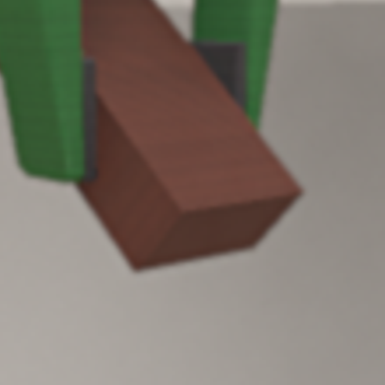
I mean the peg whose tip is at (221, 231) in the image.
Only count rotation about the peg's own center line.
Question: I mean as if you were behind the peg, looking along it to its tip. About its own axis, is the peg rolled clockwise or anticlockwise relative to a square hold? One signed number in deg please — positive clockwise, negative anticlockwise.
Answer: -5
